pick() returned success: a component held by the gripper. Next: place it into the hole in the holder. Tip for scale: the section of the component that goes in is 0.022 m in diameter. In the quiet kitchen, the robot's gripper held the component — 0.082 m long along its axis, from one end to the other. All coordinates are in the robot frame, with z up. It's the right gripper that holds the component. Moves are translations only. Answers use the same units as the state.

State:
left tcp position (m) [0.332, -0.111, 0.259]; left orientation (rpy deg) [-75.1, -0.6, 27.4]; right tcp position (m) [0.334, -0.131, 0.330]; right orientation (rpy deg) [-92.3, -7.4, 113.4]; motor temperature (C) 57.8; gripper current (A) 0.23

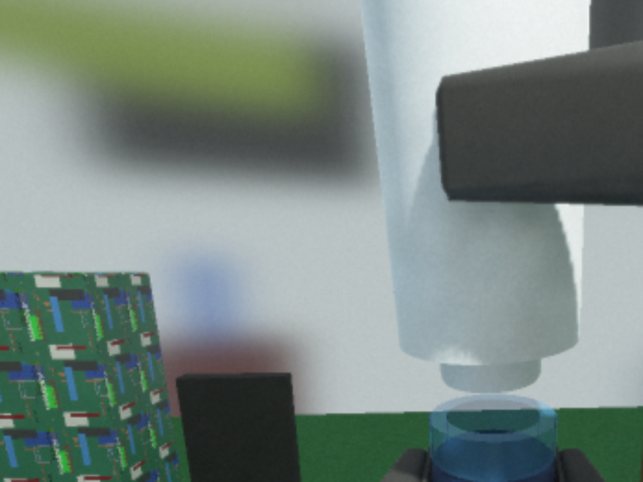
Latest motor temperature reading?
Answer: 57.8 C
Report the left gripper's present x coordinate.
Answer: 0.332
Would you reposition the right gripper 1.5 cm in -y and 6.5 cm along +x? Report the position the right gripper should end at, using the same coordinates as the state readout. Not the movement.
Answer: [0.399, -0.146, 0.330]
